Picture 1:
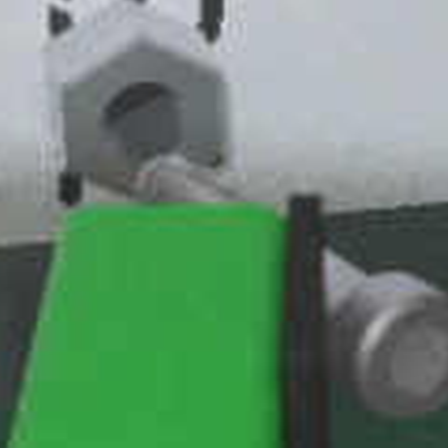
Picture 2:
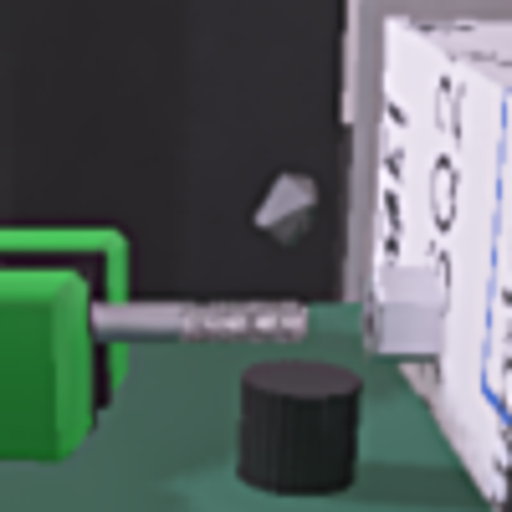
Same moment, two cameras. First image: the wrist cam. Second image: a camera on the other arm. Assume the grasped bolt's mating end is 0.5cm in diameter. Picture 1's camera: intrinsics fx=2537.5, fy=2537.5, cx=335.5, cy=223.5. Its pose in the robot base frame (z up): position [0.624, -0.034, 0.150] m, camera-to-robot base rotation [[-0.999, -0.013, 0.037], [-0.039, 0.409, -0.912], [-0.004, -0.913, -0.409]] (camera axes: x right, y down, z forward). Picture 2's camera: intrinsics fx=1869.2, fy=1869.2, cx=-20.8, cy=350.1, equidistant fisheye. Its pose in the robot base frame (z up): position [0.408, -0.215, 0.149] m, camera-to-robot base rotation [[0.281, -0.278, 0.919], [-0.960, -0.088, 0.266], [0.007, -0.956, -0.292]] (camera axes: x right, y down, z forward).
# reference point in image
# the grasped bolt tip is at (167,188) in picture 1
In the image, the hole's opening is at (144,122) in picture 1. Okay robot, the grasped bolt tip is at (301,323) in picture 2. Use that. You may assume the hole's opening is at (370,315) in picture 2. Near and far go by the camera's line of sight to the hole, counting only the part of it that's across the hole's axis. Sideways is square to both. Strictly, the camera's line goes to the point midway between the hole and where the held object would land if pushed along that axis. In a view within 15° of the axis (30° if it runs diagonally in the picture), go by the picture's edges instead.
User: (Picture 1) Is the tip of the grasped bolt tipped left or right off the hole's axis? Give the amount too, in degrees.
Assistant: Left, 15°
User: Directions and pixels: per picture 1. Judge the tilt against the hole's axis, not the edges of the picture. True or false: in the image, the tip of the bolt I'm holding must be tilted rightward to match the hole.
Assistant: True
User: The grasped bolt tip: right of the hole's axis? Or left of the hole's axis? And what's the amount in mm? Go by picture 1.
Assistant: Left, 0.5 mm
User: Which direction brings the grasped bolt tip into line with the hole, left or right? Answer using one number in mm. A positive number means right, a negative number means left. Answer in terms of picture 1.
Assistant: 0.5
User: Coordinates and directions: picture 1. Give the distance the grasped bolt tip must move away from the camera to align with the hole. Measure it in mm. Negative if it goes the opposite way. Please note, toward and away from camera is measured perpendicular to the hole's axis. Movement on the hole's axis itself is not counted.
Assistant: -1.1
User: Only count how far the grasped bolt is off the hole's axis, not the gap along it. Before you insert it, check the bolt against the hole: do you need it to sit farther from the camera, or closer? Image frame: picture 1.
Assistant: Closer
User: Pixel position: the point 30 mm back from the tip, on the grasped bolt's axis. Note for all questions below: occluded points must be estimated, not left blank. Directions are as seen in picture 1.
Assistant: (387,338)
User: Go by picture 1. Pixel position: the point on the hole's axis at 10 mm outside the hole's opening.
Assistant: (169,176)
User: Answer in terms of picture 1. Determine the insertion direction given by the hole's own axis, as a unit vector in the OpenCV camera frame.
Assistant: [-0.23, -0.40, 0.89]
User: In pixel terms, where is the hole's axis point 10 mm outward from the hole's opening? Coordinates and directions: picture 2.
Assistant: (295,314)
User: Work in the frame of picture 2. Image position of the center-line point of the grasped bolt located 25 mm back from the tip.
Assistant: (120,323)
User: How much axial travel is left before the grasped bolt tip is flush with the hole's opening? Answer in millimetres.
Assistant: 9.1 mm
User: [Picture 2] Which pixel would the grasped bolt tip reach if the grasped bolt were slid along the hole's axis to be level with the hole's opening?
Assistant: (369,324)
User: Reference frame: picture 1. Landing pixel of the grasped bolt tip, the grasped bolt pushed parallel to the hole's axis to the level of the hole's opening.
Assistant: (144,138)
